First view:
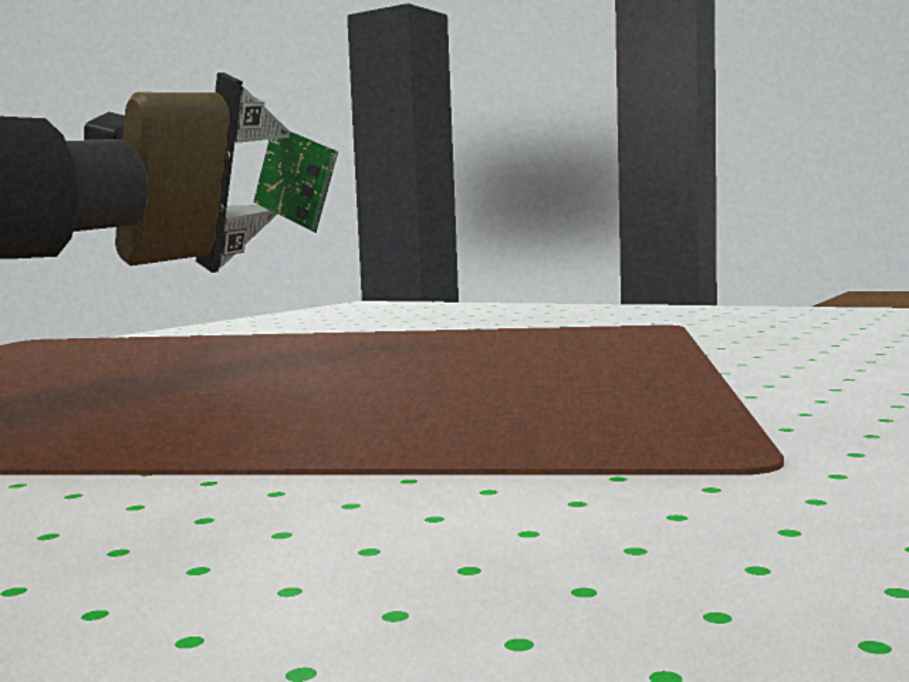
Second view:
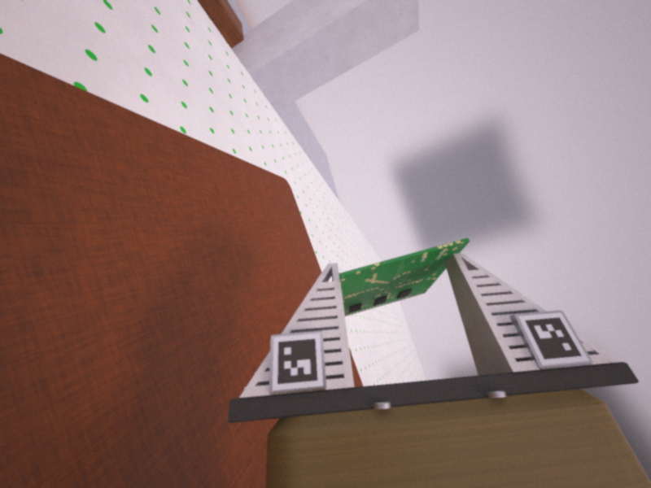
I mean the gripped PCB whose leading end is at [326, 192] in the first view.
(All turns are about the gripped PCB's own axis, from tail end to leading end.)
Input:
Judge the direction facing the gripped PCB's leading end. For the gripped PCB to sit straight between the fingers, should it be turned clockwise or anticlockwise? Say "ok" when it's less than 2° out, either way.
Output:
Anticlockwise
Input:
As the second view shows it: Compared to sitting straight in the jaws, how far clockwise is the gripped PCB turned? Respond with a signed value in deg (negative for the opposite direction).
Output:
-11
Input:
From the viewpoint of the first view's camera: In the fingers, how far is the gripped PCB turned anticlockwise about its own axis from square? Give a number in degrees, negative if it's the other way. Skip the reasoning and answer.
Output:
-11
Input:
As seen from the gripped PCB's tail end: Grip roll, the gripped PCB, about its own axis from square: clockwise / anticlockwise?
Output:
Anticlockwise
